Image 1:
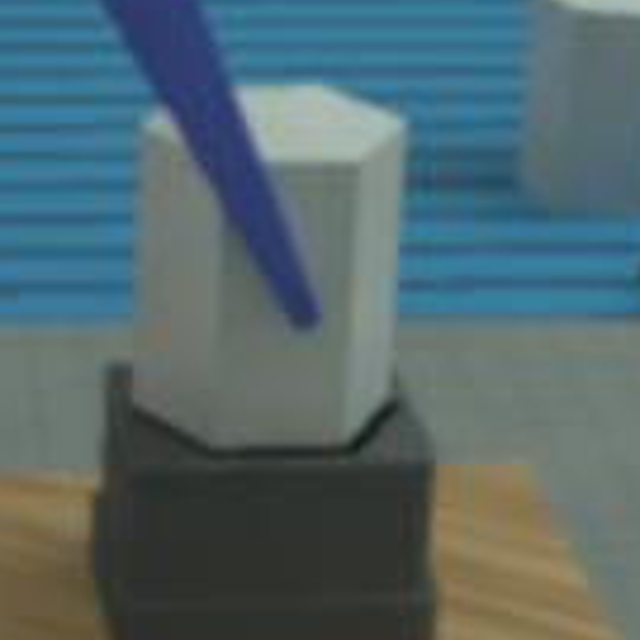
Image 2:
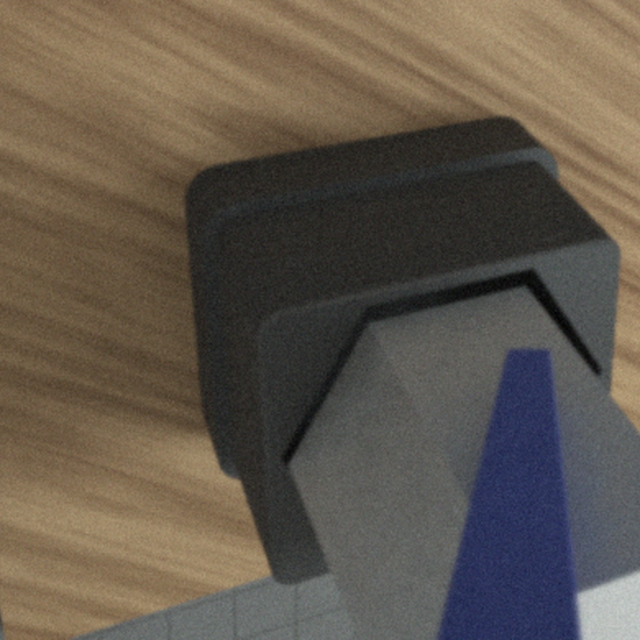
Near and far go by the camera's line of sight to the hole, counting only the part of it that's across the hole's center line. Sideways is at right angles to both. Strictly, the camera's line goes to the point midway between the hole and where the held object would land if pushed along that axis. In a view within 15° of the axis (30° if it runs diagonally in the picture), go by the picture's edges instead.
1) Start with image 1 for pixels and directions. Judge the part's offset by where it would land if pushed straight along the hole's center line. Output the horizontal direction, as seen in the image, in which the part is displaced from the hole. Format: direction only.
left
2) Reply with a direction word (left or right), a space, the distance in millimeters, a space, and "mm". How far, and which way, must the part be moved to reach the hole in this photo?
right 1 mm
